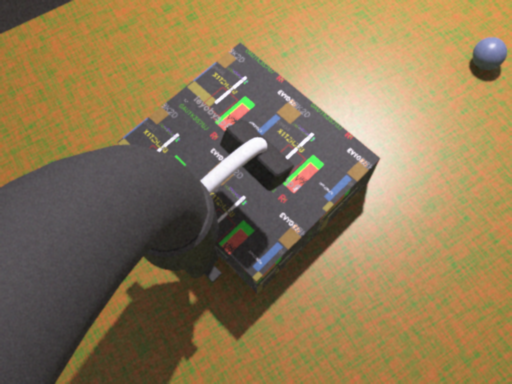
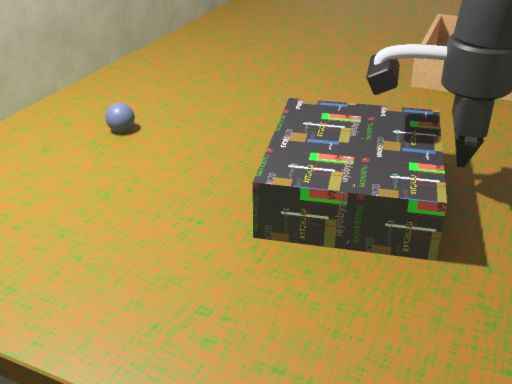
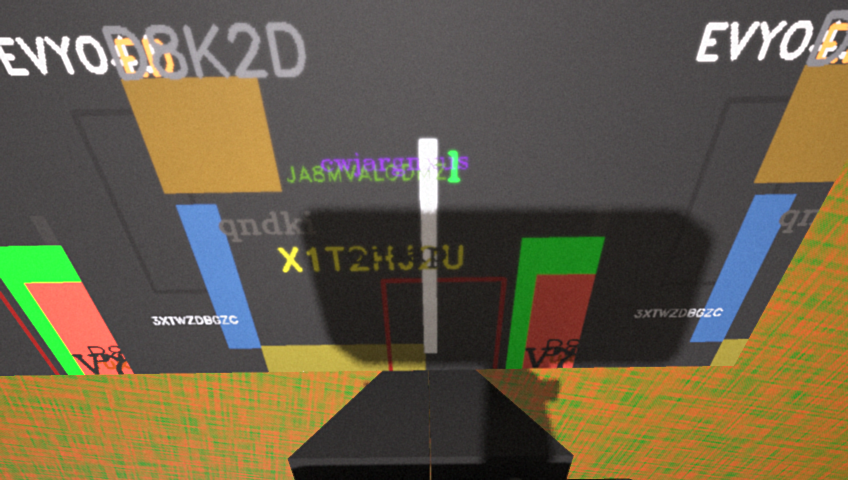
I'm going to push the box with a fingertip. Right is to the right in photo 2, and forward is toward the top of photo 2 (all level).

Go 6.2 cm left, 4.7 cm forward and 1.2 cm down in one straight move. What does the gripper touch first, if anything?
The box
